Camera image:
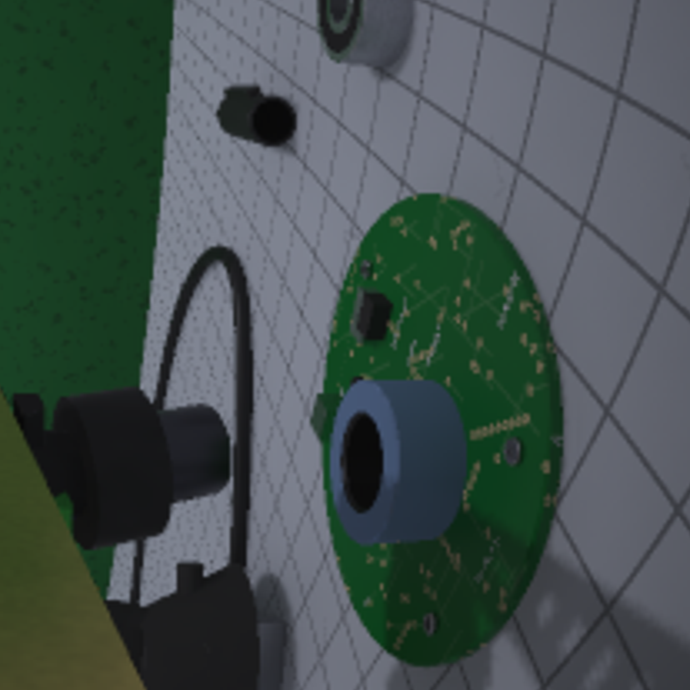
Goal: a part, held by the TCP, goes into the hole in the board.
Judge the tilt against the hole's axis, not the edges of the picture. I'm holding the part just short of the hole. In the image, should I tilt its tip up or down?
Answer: Down

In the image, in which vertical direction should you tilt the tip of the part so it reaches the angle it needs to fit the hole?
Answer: Down

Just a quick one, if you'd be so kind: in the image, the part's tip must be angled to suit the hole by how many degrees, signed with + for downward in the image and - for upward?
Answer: +10°

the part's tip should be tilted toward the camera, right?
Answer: yes

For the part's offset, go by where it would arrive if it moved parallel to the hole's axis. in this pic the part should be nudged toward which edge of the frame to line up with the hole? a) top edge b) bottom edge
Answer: b

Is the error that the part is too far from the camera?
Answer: No

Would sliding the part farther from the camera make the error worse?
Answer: No
